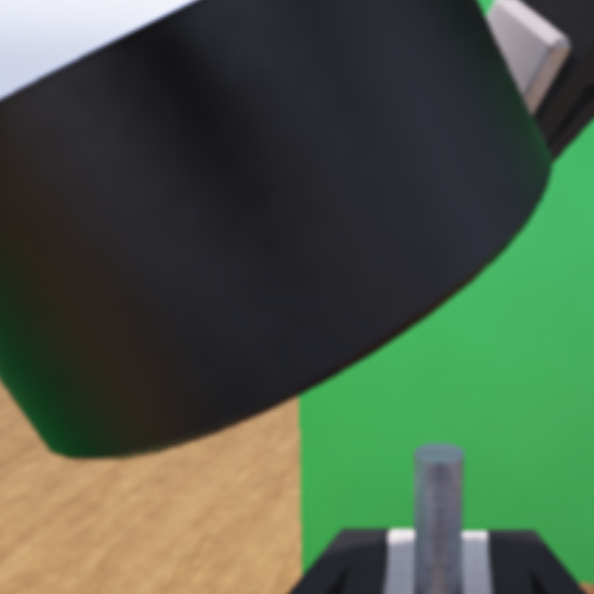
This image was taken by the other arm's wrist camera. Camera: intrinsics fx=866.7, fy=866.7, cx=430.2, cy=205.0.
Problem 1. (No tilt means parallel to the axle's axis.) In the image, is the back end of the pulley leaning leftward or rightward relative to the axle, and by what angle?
Leftward, 27°
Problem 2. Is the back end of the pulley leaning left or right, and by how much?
Left, 27°
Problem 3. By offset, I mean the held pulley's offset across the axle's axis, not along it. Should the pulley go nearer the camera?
No
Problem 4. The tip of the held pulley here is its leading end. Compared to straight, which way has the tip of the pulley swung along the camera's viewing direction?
Away from the camera
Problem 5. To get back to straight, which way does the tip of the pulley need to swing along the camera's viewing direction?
Toward the camera
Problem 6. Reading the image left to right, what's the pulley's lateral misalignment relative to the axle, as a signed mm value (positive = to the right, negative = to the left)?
-9.4 mm
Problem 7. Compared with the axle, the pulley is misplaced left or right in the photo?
Left
